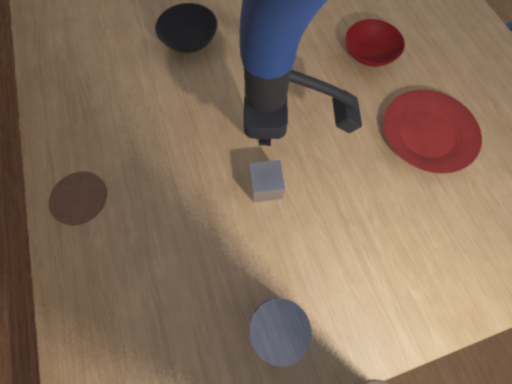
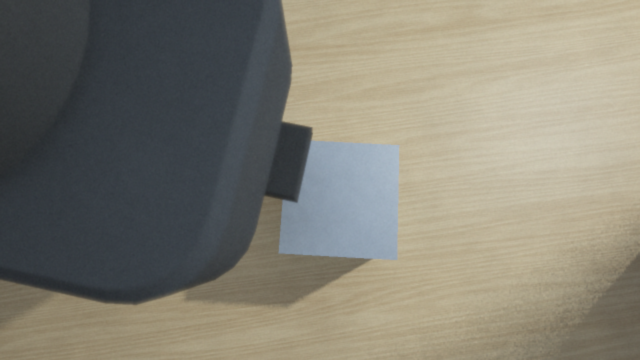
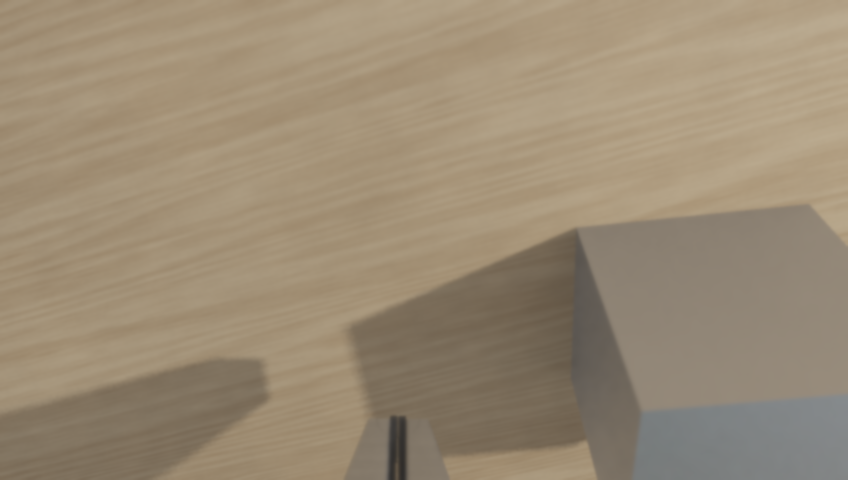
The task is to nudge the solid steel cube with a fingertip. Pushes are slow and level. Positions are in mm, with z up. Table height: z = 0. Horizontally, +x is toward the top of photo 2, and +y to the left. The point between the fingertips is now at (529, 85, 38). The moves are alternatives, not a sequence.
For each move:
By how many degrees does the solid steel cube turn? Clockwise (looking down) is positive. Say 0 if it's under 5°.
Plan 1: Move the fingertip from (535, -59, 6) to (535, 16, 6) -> -22
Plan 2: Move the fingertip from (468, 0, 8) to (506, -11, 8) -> -32
